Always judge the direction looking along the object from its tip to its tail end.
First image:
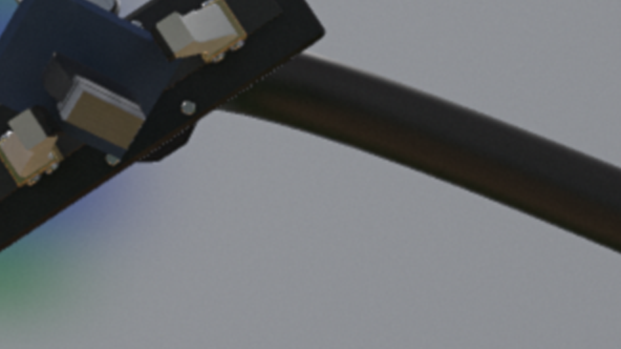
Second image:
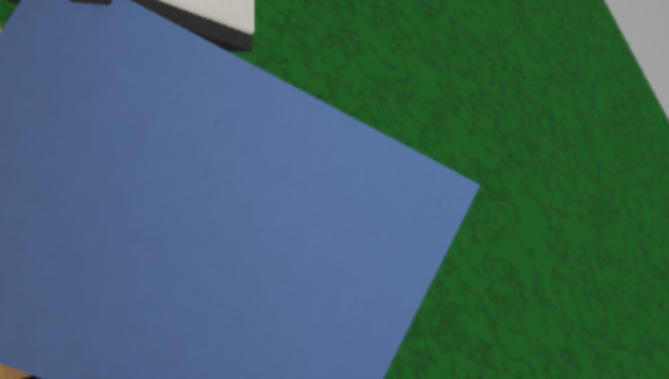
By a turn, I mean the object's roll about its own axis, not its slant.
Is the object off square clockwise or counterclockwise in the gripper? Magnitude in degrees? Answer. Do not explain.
Counterclockwise, 27.1°
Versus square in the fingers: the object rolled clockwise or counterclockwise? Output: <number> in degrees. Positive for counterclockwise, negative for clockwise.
27.1
